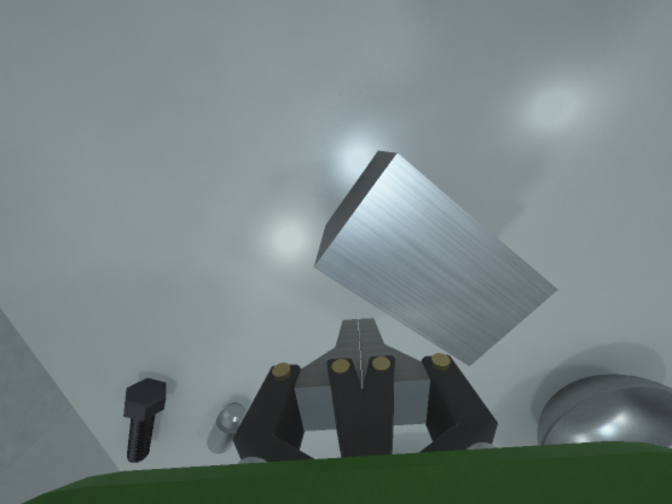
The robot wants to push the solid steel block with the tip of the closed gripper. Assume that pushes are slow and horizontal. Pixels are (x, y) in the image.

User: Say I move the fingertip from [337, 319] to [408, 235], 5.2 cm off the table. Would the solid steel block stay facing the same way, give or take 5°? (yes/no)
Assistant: no
